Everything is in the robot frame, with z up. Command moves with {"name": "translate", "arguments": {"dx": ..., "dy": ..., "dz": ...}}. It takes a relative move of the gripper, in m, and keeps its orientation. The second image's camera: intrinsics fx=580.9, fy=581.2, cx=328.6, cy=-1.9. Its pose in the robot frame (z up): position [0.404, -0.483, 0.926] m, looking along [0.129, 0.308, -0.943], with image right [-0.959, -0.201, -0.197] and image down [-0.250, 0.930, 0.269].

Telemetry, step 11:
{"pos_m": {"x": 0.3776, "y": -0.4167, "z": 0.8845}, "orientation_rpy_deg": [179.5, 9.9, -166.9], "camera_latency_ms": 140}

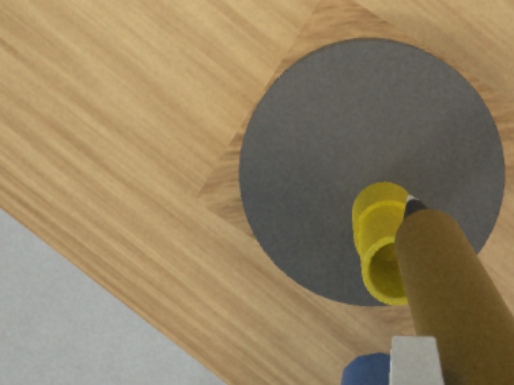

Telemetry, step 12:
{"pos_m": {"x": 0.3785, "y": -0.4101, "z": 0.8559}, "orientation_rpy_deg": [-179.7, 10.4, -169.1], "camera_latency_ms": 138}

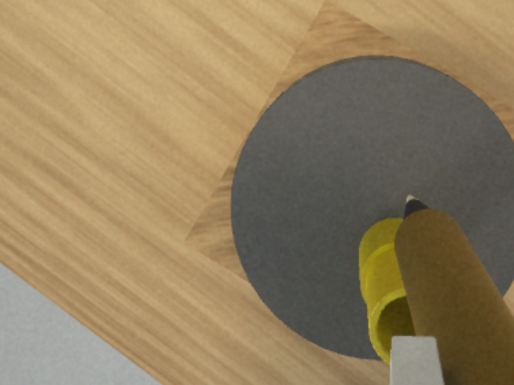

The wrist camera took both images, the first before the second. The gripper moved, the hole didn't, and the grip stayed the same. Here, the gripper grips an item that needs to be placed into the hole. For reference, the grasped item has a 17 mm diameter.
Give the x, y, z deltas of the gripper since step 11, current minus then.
{"x": 0.0009, "y": 0.0066, "z": -0.0286}
